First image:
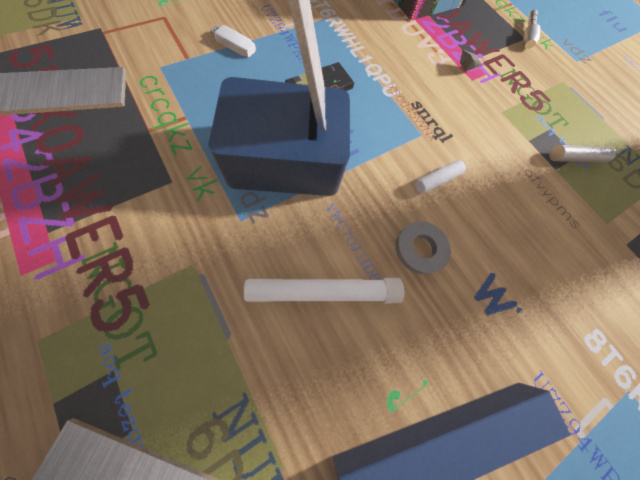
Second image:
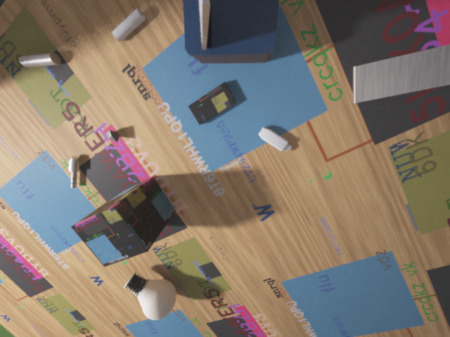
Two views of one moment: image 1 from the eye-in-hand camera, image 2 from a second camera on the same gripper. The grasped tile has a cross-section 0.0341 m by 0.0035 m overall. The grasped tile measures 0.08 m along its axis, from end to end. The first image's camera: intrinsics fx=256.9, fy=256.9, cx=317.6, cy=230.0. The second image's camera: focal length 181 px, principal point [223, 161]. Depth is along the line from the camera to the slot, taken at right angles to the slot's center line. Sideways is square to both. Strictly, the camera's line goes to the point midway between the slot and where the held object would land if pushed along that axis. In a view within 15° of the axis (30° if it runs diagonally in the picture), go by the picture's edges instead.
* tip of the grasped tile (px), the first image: [321, 108]
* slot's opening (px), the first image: [313, 115]
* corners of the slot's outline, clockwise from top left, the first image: [310, 91], [318, 92], [316, 140], [308, 140]
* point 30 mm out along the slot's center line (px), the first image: [318, 67]
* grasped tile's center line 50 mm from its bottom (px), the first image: [302, 8]
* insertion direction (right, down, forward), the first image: [-0.09, 0.33, 0.94]
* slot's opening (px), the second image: [208, 23]
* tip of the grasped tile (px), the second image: [202, 25]
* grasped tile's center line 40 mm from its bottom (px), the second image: [202, 1]
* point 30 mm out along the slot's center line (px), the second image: [198, 5]
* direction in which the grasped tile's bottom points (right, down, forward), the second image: [-0.11, -0.34, 0.93]
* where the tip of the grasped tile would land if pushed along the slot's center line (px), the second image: [203, 27]
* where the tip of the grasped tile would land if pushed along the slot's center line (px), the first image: [321, 112]
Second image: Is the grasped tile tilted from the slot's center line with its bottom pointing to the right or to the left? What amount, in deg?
left, 12 degrees
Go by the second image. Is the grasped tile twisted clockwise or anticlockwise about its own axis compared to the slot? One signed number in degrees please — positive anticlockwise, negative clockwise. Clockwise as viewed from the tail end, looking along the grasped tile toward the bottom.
+3
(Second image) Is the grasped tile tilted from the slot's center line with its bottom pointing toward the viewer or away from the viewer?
away
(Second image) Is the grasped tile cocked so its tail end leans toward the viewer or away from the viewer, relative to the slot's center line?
toward
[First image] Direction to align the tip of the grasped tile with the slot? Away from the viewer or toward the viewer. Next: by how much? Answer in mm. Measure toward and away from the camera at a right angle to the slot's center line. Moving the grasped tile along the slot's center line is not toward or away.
toward, 3 mm
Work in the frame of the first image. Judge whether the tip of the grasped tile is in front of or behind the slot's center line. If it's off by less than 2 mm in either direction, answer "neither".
behind
